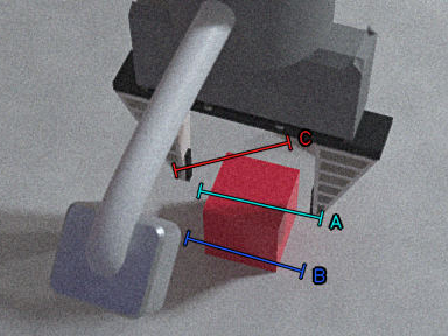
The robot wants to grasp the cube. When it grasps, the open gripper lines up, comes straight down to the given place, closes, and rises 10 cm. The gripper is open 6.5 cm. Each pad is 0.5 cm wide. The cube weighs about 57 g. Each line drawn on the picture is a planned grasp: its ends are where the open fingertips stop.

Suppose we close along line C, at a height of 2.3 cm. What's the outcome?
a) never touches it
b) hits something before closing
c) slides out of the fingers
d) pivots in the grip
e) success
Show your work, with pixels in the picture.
Open fingertips: (175, 170) and (289, 142)
Way in: clear.
Between the pads: nothing. They close 0.7 cm to the side of it.
Answer: a
